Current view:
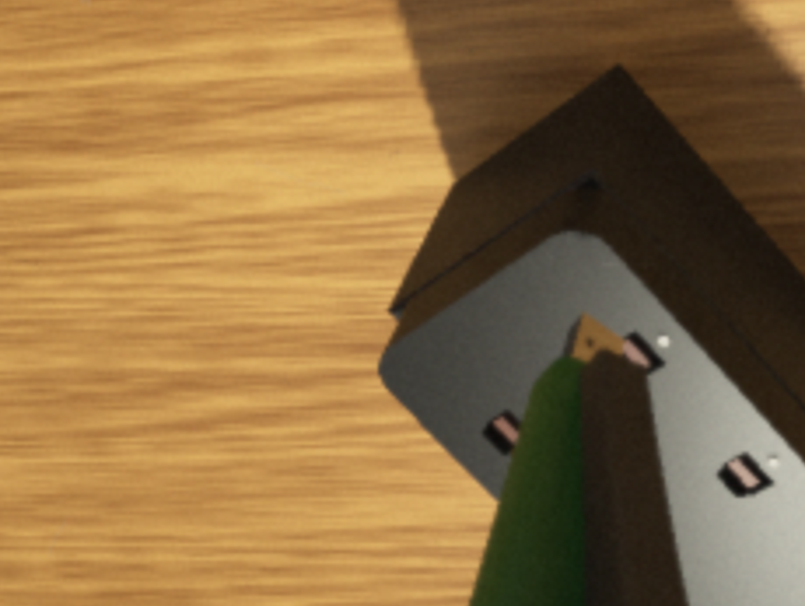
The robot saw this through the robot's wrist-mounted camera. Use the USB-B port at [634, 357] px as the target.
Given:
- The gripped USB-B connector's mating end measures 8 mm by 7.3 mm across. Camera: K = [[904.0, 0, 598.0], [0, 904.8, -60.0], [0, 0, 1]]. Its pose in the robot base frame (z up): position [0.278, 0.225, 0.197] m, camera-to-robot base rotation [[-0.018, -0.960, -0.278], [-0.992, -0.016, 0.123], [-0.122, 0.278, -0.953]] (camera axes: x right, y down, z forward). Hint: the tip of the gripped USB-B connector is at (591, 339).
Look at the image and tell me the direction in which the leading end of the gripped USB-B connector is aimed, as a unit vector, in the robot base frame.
[-0.03, -0.02, -1.00]
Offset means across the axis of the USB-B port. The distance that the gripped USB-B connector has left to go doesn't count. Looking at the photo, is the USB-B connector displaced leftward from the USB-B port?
Yes
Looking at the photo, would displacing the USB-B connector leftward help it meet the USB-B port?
No
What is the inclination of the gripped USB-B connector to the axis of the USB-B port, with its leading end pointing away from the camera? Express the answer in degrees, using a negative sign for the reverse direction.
1.3
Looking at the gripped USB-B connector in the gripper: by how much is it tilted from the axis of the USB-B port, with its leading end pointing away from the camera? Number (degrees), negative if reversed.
1.3
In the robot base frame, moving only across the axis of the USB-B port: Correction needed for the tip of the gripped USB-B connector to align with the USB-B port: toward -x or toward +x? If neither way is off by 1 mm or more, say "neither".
-x
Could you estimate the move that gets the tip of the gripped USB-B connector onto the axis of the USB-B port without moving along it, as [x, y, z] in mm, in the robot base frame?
[-14.2, -5.6, 0.0]
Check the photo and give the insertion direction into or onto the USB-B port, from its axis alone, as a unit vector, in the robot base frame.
[0.00, 0.00, -1.00]
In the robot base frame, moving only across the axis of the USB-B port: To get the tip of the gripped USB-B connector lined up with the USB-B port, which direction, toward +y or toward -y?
-y
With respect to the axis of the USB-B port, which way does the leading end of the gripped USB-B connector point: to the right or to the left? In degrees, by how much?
1.3° right
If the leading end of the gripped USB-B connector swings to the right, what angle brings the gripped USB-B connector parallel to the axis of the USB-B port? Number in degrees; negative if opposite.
-1.3
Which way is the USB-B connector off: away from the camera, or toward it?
toward
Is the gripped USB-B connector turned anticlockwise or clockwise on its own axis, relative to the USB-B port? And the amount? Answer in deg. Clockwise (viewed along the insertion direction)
16.0° anticlockwise
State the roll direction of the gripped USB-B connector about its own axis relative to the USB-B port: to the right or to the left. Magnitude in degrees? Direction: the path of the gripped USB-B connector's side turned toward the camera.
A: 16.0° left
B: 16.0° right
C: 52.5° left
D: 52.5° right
A
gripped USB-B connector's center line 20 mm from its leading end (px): (570, 436)
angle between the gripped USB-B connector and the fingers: 13.9°
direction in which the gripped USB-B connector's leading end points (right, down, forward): [0.14, -0.25, 0.96]
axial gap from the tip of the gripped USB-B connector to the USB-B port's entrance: 13 mm
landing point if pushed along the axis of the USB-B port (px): (601, 287)
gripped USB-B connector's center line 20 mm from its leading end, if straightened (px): (573, 439)
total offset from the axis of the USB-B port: 15 mm
